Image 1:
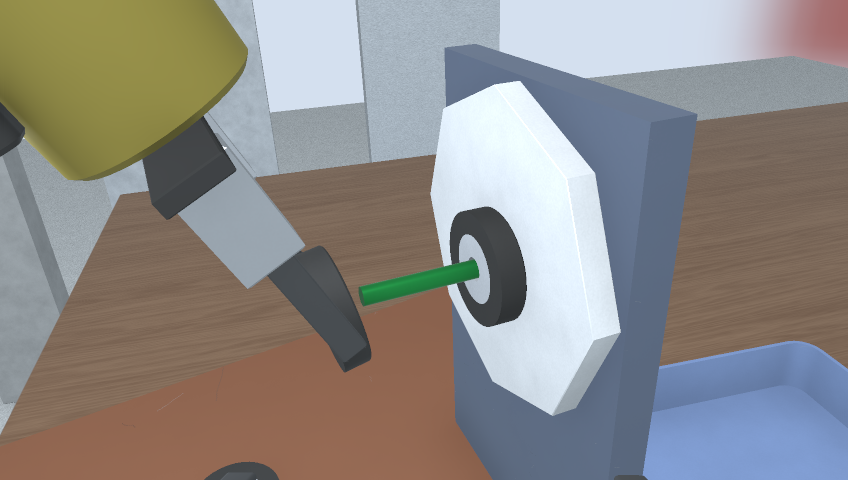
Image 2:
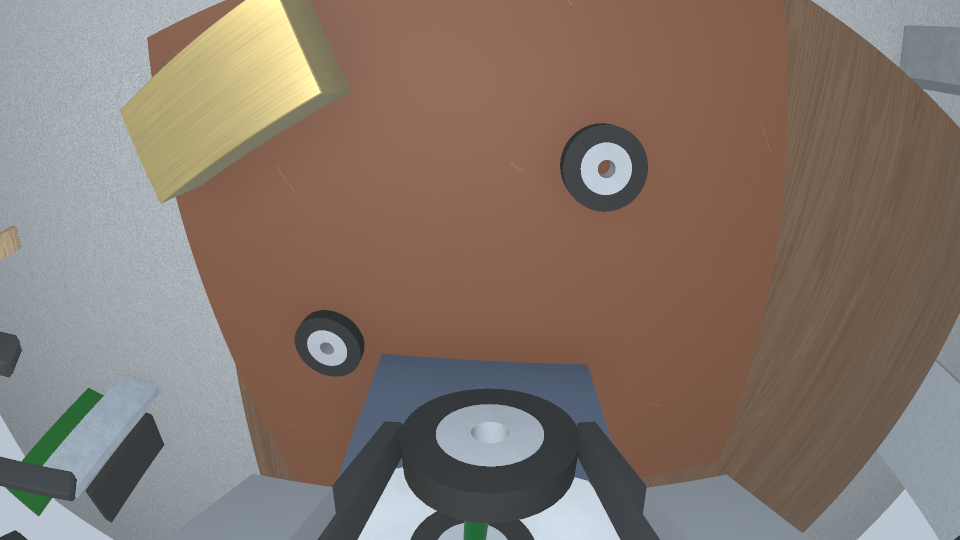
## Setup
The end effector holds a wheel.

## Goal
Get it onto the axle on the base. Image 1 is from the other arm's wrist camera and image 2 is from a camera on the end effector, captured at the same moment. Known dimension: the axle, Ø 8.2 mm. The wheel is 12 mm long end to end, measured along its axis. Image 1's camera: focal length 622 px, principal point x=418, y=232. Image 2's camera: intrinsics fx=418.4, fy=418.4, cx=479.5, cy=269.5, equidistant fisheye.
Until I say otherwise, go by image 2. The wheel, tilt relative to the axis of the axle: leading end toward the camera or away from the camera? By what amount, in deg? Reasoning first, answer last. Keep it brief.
Leading end at x=489, y=463
10 mm back along its center line: x=489, y=436
If it were straight, that would be at x=491, y=440
The difference has a component of 4.6 px away from the camera
At about 2.54 px/mm, that's 4.6 / 2.54 = 1.8 mm
Its rear end leans asin(1.8 / 10) = 10° that way, so its leading end points toward the camera
So: Toward, 10 degrees

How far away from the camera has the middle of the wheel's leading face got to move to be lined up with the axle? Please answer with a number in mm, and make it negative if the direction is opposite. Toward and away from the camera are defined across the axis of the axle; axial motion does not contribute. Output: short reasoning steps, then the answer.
Image 2: leading end at x=489, y=463, axle at x=480, y=480
Image 1: leading end at x=345, y=302, axle at x=361, y=296
Let g be the gap along the axis, d the offset away from image 2's camera, and s the offset to the right in image 2
s ≈ 2.1 mm
In image 2 it looks 5.6 mm out along the axis: 0.6 g + 0.8 d - 0.01 s = 5.6
In image 1 it looks 6.7 mm out along the axis: 0.98 g + 0.12 d + 0.16 s = 6.7
Solving: g = 6.2 mm, d = 2.4 mm
So: -2.4
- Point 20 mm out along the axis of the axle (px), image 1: x=312, y=308
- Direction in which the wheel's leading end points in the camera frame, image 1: [0.88, -0.39, 0.27]
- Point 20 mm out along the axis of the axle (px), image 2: x=484, y=437
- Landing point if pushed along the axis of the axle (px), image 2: x=488, y=475
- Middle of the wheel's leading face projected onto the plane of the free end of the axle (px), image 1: x=360, y=298
